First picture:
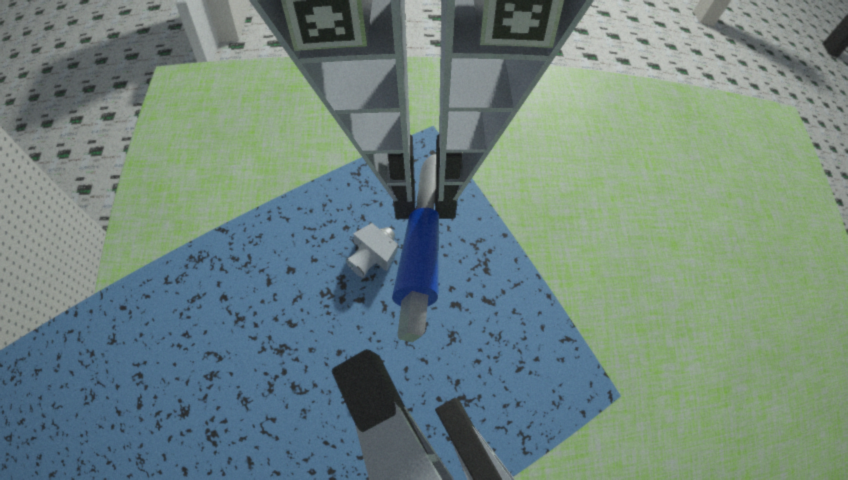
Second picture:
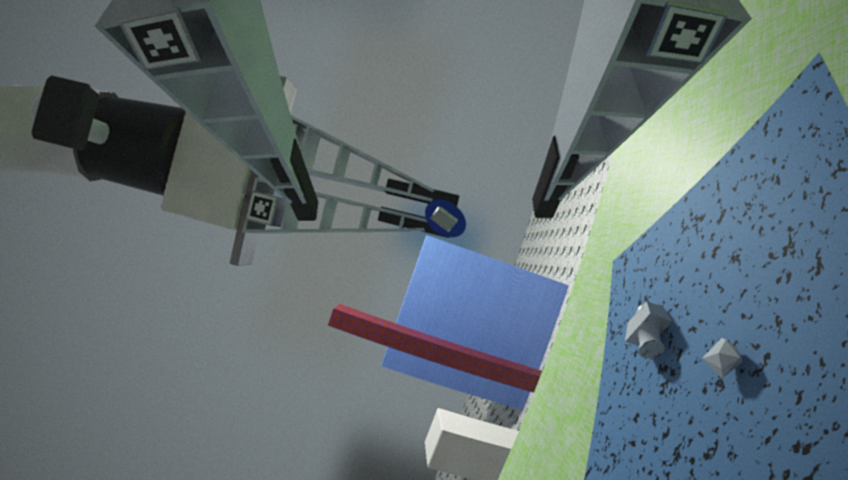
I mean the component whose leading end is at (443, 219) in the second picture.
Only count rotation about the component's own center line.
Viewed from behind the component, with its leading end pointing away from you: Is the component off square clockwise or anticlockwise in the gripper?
Anticlockwise
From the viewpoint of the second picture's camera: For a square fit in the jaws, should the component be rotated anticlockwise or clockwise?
Anticlockwise
